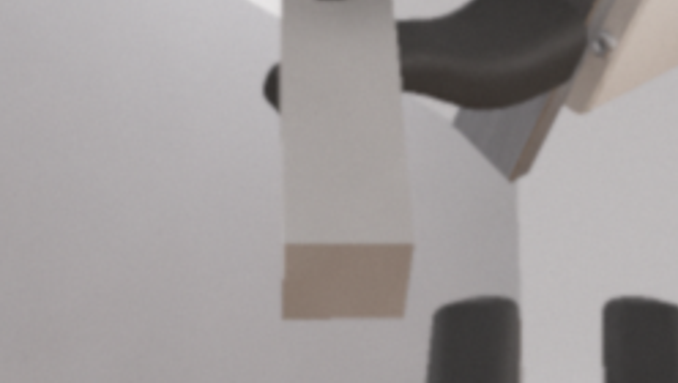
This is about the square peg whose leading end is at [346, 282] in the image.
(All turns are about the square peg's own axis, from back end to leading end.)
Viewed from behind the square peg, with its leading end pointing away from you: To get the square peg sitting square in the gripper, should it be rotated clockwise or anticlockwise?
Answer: Anticlockwise
